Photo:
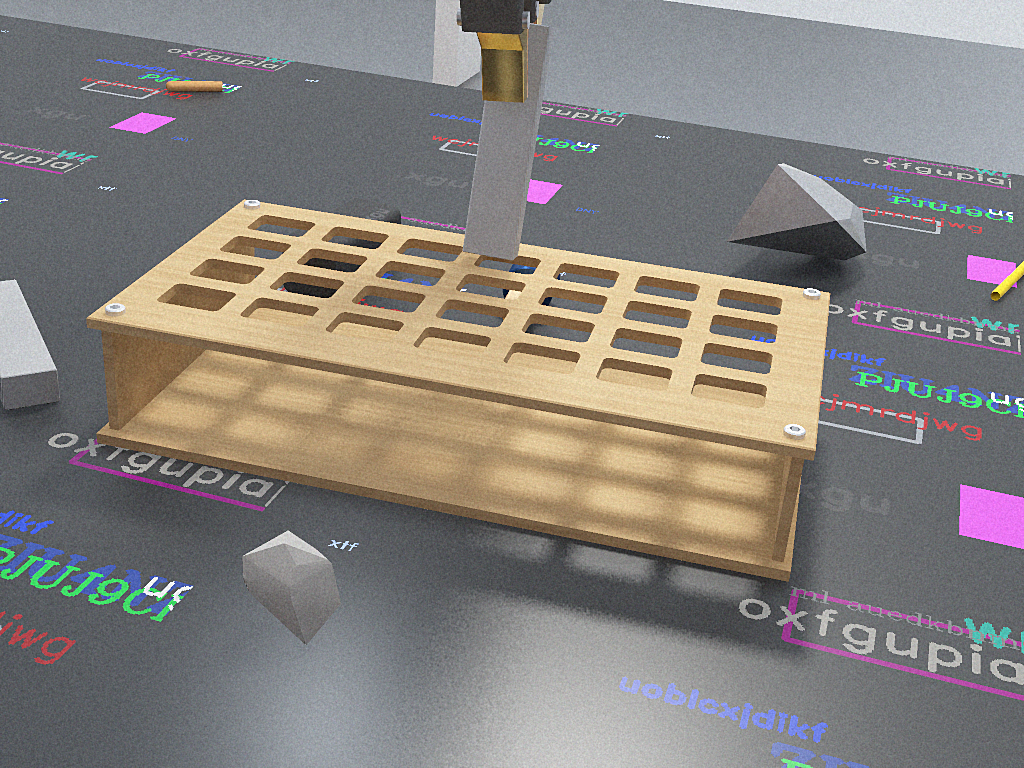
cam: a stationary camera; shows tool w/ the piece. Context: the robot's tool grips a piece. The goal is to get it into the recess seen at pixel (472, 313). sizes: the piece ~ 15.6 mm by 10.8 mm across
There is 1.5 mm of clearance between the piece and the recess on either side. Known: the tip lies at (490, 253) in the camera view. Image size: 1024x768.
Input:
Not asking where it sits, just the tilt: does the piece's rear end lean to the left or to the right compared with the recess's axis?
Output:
Right

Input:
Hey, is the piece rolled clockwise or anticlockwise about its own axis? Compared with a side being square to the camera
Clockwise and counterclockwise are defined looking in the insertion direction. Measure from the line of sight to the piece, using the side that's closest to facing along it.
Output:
Clockwise

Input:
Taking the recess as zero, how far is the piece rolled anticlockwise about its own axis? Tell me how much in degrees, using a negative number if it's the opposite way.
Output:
4

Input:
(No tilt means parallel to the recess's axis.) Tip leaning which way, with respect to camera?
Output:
Toward the camera.

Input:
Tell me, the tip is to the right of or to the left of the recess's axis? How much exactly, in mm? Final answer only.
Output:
4 mm right

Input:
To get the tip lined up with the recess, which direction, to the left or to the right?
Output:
Left

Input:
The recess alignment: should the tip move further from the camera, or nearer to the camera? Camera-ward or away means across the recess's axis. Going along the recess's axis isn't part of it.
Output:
Nearer

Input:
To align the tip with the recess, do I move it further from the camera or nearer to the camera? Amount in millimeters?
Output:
36 mm nearer
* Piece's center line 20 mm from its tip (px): (500, 188)
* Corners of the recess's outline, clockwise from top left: (447, 298), (510, 308), (498, 328), (433, 317)
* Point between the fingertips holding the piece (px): (511, 90)
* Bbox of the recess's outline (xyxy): [433, 298, 510, 328]
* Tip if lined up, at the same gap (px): (473, 302)
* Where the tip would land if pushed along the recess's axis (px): (489, 264)
